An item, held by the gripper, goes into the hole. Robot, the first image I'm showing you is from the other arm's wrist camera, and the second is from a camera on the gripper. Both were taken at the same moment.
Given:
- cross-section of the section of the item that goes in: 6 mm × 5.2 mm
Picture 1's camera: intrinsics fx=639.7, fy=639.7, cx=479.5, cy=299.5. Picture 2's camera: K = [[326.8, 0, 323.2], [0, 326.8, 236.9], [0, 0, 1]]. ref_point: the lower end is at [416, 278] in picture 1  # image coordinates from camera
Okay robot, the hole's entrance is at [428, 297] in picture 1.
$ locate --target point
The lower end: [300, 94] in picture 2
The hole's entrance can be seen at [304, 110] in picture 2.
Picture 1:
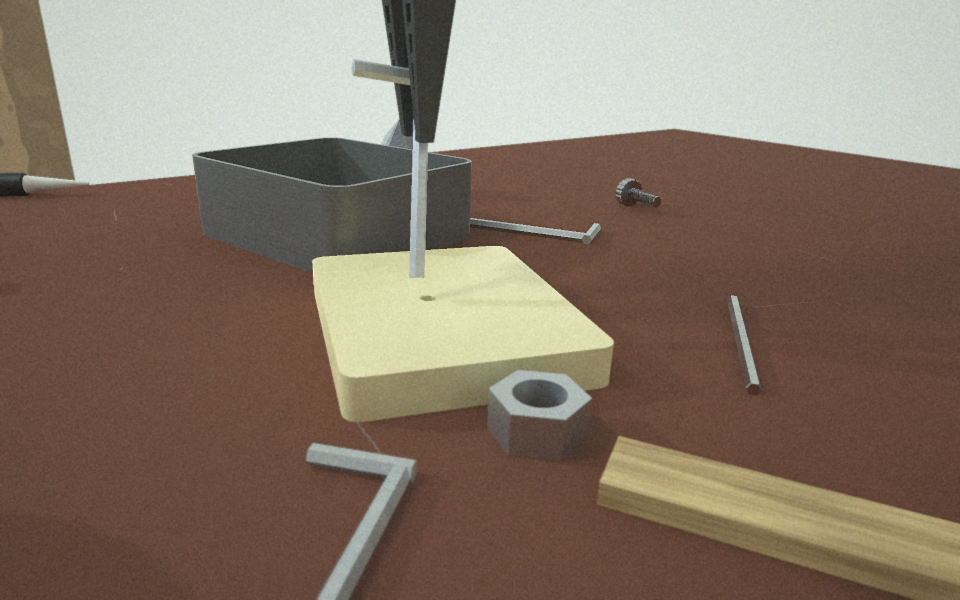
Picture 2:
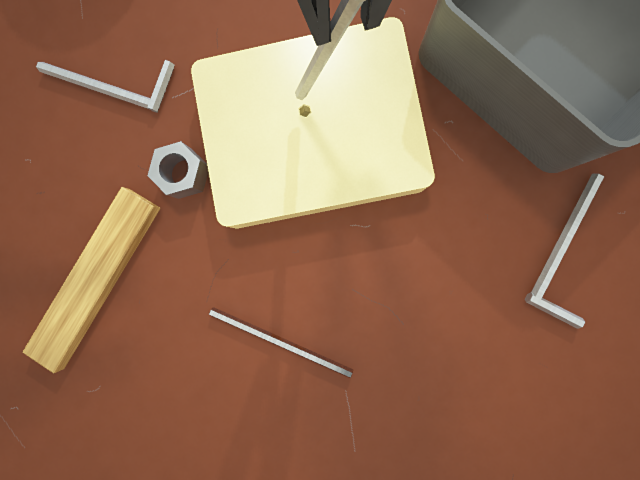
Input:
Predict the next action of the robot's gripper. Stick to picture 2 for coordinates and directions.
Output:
Swing the item's tail end 19 degrees to the left and 8 degrees further from the camera, pivoting on its lower end. Turn it 5 degrees clockwise, as seen from its tail end. Shift the item 4.5 mm nearer to the camera. Then guide it straight in.
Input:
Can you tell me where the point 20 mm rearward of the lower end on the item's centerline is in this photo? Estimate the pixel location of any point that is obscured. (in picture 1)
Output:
[418, 224]
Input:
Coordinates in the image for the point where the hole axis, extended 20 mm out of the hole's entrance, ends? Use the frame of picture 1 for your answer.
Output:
[428, 247]
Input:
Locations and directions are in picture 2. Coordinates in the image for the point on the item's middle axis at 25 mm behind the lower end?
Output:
[313, 70]
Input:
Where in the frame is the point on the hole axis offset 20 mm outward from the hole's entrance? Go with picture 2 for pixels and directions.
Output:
[299, 91]
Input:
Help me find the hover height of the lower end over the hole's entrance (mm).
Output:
8.5 mm
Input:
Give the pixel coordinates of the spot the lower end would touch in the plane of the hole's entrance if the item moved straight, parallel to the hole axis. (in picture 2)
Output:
[302, 102]
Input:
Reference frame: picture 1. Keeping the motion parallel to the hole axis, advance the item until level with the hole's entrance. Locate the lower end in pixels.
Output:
[416, 299]
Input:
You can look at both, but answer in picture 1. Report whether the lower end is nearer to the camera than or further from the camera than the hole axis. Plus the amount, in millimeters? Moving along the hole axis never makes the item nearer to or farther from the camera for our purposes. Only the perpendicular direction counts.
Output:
Nearer, 1.4 mm
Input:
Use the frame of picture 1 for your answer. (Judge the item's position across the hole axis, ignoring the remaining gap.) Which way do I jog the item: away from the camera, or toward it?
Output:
away
